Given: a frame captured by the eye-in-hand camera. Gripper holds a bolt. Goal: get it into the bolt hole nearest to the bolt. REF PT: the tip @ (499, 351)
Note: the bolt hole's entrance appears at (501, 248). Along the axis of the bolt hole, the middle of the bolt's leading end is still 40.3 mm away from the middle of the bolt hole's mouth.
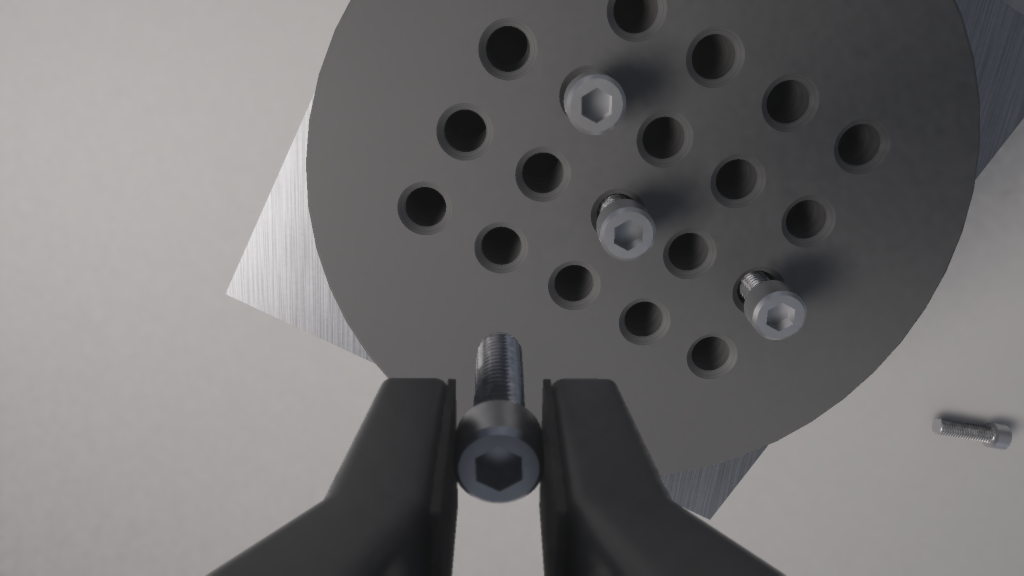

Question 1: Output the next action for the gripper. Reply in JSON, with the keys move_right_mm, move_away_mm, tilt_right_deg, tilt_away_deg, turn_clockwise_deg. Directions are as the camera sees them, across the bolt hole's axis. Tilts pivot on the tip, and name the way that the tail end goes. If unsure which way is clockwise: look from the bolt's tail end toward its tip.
{"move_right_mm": 0.2, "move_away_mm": -1.0, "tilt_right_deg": 0, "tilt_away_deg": 0, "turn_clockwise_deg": 0}
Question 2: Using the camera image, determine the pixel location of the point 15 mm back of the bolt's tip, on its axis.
(499, 410)
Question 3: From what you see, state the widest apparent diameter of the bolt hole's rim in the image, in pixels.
40 px
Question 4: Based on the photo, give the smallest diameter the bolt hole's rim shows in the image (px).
38 px
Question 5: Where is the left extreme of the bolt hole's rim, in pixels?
(481, 247)
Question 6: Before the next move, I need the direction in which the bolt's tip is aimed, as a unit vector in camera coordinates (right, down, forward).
[-0.01, -0.37, 0.93]
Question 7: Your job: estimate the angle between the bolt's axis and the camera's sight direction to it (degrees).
26 degrees
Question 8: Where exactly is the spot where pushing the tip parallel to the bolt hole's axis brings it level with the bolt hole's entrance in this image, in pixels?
(500, 253)
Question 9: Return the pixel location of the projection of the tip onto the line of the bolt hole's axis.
(501, 344)
